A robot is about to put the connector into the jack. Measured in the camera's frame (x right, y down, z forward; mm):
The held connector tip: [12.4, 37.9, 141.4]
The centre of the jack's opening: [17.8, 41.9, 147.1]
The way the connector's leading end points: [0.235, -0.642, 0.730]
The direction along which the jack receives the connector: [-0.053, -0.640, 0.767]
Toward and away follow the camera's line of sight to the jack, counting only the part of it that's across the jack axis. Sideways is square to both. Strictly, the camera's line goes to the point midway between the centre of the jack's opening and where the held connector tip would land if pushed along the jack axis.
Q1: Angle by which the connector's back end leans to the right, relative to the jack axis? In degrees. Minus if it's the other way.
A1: -17

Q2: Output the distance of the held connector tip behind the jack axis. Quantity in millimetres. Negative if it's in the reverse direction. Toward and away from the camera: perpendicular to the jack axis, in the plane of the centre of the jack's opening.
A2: -7.5

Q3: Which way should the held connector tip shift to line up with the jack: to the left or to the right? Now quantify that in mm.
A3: Right, 4.3 mm
